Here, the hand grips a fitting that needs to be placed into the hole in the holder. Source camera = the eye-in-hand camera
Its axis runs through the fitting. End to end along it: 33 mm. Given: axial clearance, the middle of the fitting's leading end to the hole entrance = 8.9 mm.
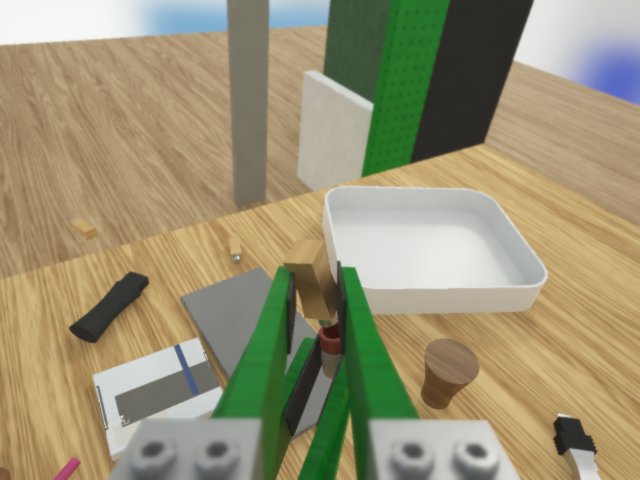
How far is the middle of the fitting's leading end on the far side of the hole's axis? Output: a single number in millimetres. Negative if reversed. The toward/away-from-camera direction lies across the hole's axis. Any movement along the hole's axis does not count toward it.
-2.9

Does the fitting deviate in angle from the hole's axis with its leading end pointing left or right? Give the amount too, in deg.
Right, 11°

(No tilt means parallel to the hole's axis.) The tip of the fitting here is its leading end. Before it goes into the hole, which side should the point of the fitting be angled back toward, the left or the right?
It should be angled back toward the left.

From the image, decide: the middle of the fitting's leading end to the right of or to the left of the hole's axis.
Left

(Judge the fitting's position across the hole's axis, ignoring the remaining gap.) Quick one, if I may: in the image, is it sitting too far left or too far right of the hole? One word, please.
left
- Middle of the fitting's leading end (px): (328, 319)
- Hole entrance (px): (333, 330)
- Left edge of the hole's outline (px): (322, 331)
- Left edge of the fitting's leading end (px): (318, 322)
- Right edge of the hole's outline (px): (343, 329)
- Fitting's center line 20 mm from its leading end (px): (314, 280)
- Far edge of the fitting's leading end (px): (327, 312)
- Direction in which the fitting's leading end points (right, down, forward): [0.26, 0.79, 0.56]
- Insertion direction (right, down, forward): [0.06, 0.81, 0.58]
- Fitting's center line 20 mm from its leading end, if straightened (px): (325, 278)
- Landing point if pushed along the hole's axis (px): (329, 336)
